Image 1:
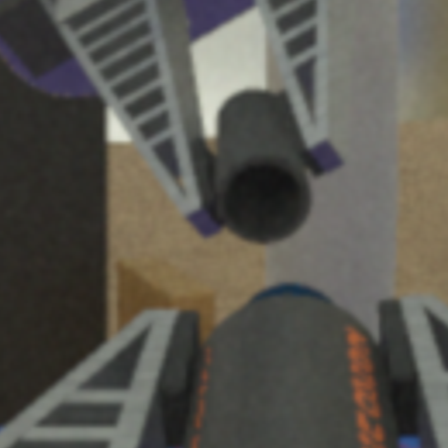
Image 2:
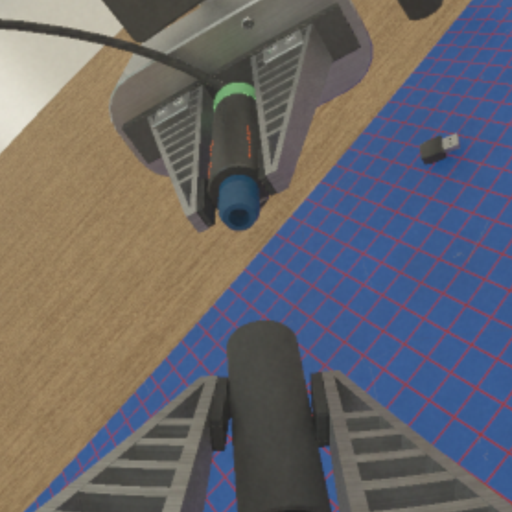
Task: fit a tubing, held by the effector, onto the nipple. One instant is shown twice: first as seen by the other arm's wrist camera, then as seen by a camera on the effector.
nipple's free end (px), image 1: (289, 319)
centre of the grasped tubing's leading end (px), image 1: (263, 200)
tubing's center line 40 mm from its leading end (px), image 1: (254, 129)
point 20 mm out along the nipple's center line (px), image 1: (288, 254)
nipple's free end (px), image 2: (239, 217)
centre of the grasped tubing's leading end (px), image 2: (262, 345)
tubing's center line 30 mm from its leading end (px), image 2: (277, 463)
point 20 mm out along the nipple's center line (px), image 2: (239, 262)
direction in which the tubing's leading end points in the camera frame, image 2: [-0.10, -0.42, 0.90]
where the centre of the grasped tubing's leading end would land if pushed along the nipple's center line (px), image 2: (254, 217)
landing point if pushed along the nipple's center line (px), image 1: (257, 338)

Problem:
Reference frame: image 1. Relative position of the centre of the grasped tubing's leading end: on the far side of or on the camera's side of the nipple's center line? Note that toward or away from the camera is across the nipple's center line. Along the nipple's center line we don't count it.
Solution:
far side

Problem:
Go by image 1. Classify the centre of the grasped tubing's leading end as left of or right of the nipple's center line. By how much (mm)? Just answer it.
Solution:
left, 4 mm

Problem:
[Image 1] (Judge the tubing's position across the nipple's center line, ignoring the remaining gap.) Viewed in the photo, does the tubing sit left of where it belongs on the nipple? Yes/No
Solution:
Yes

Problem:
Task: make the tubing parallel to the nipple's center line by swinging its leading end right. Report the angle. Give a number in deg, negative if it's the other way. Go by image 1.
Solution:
-3

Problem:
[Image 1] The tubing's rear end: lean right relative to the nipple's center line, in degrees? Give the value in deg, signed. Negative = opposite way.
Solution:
-3

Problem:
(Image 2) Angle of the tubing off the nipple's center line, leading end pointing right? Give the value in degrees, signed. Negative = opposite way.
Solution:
-3

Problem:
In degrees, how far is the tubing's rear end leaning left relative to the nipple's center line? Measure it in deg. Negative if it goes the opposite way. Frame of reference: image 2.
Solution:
-3
